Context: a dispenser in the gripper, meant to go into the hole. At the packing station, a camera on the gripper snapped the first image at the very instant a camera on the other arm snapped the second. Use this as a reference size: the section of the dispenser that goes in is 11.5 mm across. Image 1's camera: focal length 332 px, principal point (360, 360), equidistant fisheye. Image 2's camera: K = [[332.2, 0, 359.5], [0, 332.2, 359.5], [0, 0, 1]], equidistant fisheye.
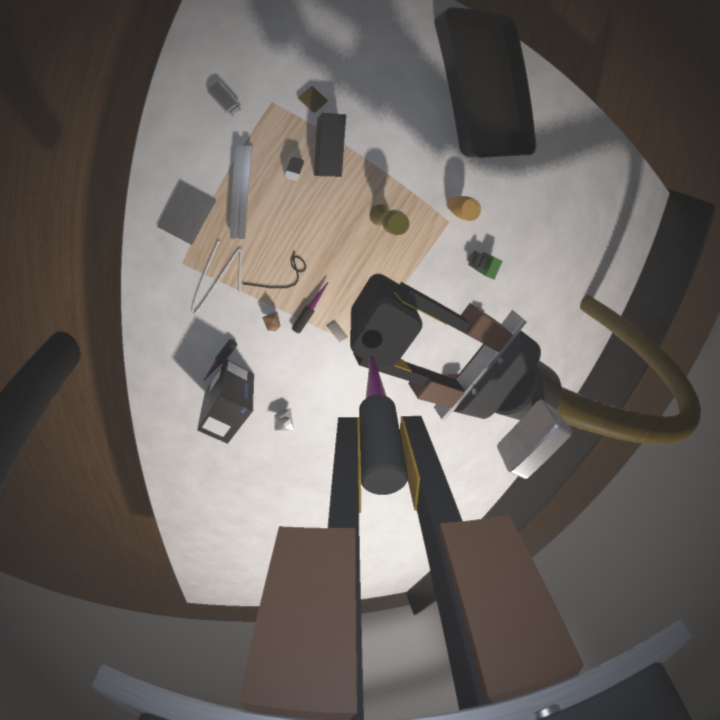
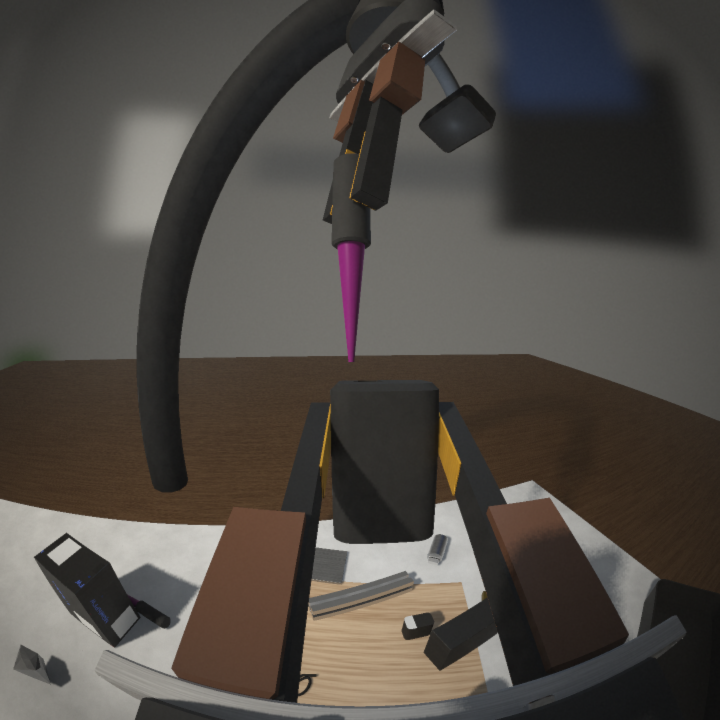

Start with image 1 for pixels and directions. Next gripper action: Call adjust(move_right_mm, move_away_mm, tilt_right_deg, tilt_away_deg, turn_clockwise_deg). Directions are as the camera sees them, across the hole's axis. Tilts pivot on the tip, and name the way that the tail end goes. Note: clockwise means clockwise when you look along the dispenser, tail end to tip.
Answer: adjust(1.3, -7.4, 0, 0, 0)
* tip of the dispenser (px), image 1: (371, 357)
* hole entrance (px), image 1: (372, 339)
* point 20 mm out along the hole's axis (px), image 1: (374, 355)
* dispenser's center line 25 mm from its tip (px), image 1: (374, 380)
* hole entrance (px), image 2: (368, 381)
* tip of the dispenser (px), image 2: (351, 361)
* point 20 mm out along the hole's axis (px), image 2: (367, 332)
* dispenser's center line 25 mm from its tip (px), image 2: (351, 299)
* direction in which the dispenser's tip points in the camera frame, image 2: [0.01, 1.00, -0.01]
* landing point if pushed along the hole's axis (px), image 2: (351, 381)
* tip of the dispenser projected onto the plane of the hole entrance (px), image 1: (371, 350)
